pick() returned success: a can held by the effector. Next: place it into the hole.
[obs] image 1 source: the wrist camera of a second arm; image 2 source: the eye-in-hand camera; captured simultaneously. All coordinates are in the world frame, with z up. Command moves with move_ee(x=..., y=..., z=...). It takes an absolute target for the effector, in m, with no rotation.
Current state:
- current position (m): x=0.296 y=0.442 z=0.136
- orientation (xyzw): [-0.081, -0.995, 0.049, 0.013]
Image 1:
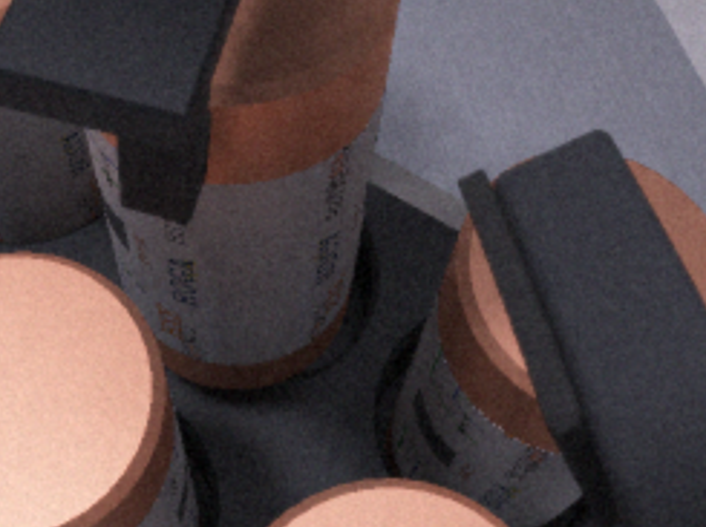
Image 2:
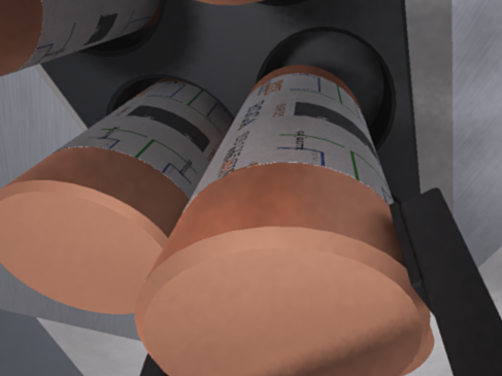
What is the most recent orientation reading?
[-0.081, -0.995, 0.049, 0.013]

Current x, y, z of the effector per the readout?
x=0.296 y=0.442 z=0.136
